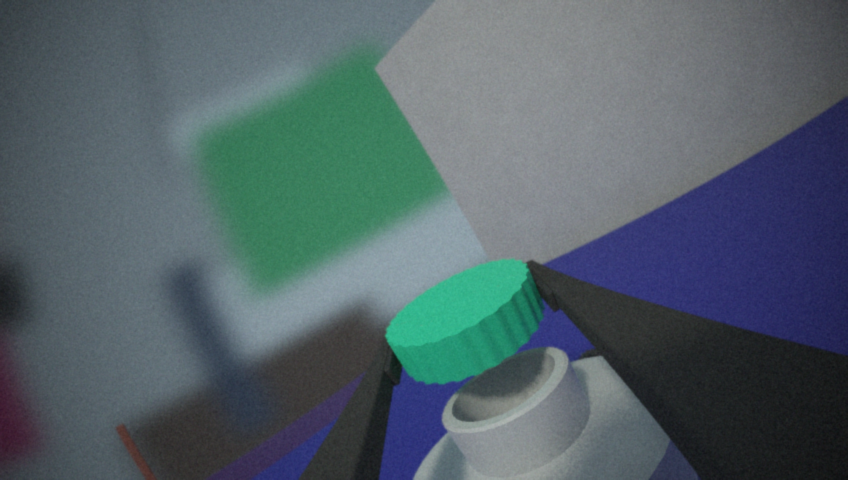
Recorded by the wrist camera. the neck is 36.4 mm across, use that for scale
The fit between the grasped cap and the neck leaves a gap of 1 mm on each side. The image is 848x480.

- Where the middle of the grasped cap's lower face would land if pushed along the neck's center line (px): [494, 370]

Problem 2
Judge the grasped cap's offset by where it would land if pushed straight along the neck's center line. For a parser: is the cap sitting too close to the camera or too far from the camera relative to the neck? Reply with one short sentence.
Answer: It is too far from the camera.
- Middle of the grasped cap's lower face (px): [473, 332]
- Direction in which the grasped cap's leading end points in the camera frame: [0.46, 0.87, 0.15]
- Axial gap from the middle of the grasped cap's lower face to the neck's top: 13.2 mm

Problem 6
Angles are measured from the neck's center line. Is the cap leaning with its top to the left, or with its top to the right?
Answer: Top to the right

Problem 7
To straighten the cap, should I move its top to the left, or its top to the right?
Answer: Top to the left
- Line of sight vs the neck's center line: 66 deg
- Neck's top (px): [502, 384]
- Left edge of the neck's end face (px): [443, 416]

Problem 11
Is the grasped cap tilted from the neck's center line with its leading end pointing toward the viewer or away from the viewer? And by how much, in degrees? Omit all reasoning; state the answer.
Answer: Away, 12 deg

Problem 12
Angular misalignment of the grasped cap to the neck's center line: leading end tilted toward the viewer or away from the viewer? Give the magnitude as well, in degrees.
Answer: Away, 12 deg
